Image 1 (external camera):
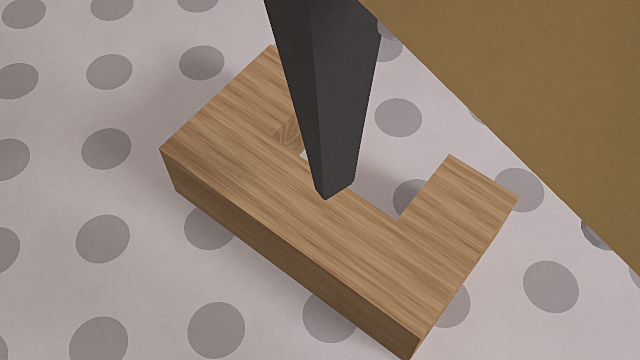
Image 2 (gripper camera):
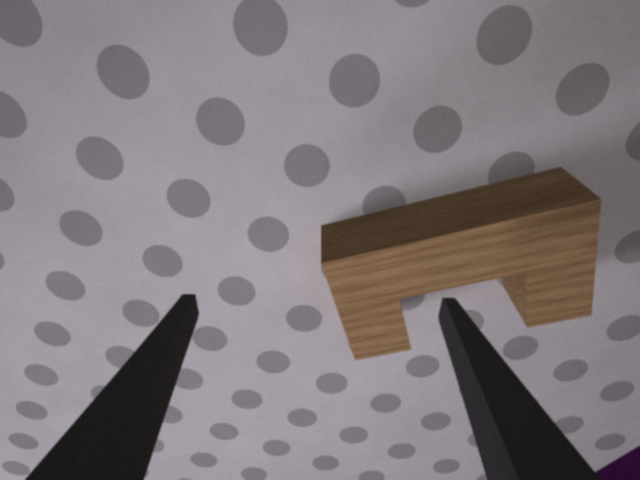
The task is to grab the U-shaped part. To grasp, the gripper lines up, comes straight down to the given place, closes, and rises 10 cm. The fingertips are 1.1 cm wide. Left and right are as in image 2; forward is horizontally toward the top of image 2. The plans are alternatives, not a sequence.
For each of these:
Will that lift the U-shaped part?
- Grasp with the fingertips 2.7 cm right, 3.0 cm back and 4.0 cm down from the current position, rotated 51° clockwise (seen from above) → Yes
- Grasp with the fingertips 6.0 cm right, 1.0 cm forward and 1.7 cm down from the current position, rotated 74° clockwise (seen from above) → No
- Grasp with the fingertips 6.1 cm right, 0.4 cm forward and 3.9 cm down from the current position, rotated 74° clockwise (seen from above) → Yes
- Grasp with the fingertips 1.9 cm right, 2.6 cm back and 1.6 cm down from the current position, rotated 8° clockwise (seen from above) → No
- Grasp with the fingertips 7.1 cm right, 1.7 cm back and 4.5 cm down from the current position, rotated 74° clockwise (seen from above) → Yes
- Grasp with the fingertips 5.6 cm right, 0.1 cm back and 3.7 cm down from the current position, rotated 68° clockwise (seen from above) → Yes
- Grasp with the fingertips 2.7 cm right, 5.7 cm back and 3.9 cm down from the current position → No
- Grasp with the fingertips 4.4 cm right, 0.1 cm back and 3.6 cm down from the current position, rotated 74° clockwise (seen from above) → Yes
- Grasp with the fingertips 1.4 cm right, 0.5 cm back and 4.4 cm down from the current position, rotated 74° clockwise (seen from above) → No
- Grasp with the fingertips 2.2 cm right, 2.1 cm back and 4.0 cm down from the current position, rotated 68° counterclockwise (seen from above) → No
